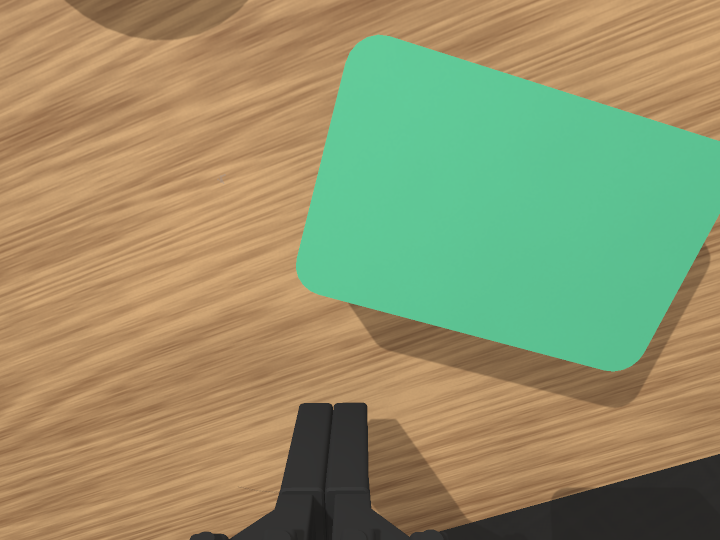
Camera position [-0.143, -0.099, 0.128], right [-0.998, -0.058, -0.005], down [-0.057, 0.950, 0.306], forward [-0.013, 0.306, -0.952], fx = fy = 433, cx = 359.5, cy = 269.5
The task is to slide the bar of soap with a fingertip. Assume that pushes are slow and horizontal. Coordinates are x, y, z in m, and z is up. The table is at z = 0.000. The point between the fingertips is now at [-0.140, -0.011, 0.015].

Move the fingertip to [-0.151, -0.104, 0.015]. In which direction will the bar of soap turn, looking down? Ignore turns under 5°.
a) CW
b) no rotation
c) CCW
a
